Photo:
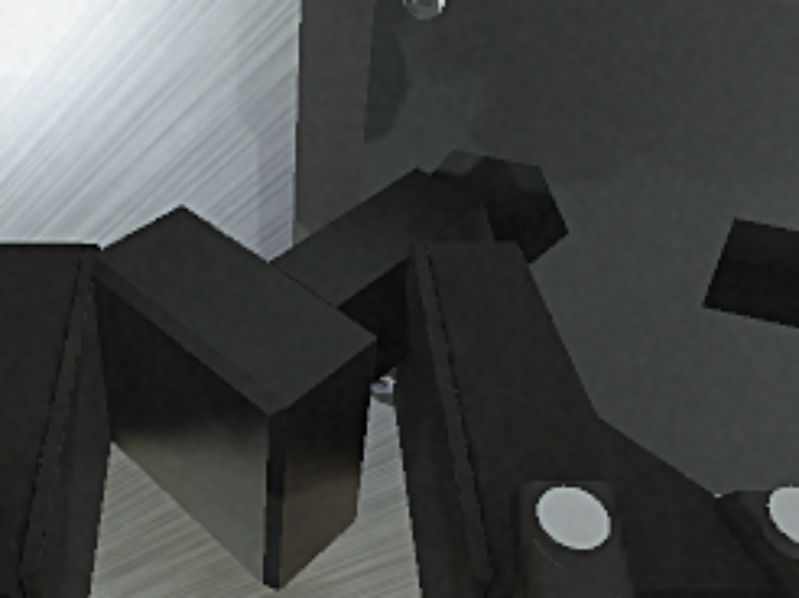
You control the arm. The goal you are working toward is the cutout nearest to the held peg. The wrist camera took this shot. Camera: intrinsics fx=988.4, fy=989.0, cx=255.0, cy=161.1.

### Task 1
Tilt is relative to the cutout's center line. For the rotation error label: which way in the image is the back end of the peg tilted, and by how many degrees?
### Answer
Left, 26.3°
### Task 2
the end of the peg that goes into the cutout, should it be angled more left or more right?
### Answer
left
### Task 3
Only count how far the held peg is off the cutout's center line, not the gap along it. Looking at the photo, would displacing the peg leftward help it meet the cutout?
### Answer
No
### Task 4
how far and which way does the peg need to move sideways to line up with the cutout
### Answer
4 mm right
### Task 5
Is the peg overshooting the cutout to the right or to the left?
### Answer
left
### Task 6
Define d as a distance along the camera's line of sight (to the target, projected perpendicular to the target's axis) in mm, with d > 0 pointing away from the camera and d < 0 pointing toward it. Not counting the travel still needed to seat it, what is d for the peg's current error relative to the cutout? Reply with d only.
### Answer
-6
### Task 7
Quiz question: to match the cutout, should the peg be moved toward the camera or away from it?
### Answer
Away from it
